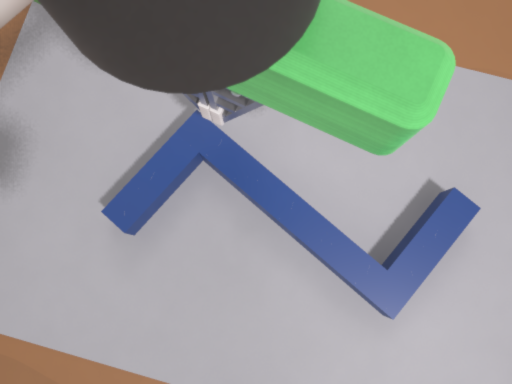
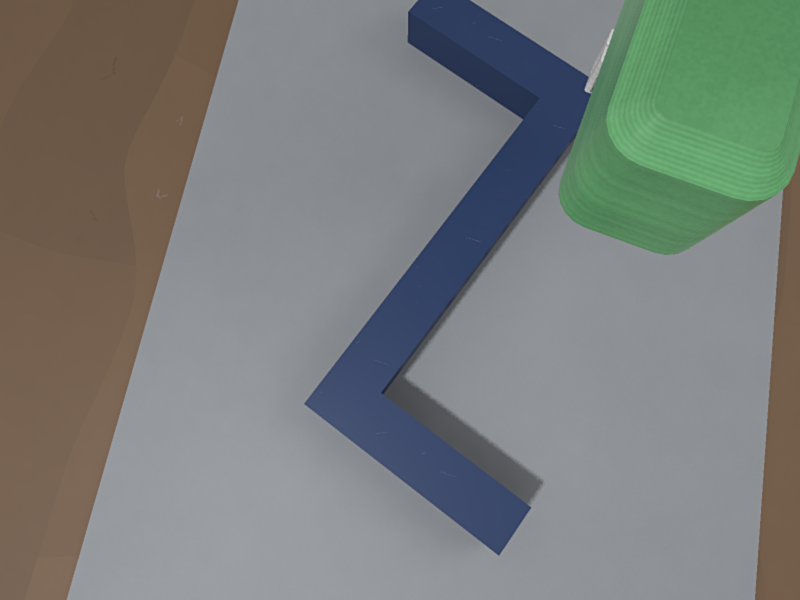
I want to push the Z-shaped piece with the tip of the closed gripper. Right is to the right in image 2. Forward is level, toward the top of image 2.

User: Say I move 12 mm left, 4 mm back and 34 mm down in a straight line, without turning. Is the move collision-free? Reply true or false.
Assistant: false
